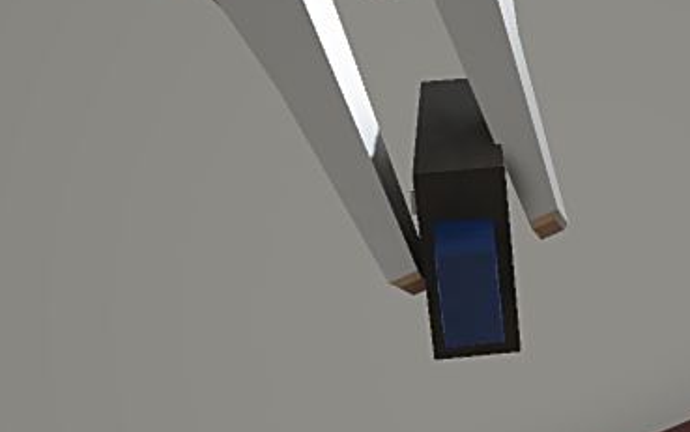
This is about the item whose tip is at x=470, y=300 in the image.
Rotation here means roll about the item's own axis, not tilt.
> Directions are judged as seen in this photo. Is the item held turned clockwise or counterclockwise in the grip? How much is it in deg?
clockwise, 20°
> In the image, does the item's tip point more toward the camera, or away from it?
toward
